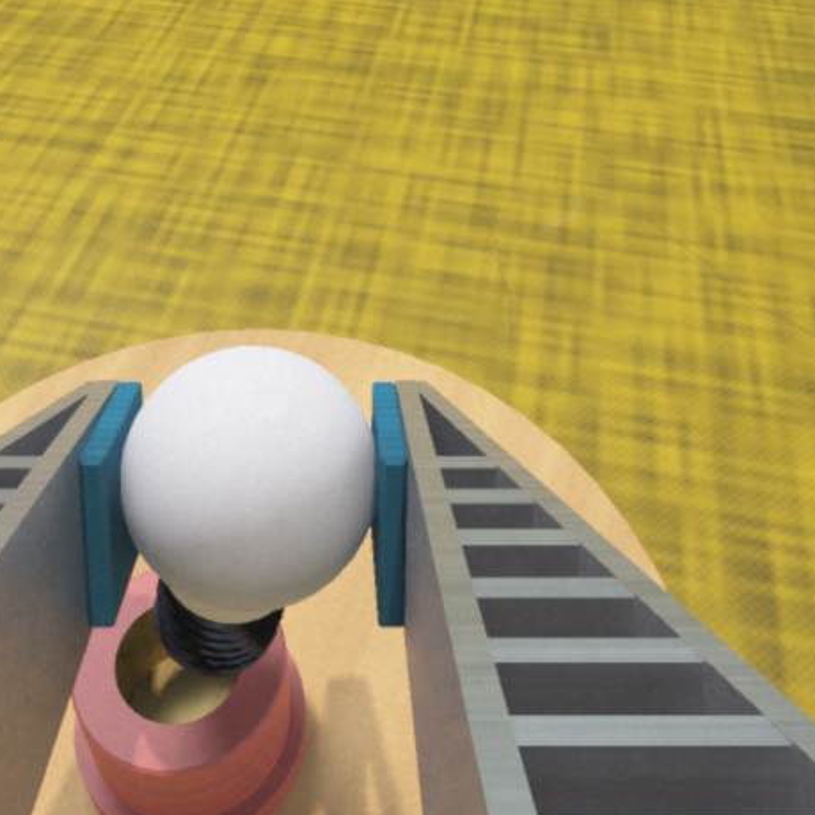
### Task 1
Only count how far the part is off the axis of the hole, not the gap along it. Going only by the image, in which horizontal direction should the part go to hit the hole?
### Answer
Leftward

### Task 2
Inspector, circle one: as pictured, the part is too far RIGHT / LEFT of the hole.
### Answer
Right

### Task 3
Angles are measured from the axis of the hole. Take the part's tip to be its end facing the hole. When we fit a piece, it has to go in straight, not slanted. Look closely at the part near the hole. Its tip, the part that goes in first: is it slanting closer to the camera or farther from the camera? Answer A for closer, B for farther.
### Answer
B

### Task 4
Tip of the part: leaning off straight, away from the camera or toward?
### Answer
Away

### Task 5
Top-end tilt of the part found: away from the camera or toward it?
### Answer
The top end is tilted 5° toward the camera.

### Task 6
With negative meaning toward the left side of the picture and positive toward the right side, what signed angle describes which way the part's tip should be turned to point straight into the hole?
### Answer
+10°

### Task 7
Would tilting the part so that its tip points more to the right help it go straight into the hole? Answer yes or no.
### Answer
yes

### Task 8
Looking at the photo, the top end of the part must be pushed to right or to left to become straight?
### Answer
left
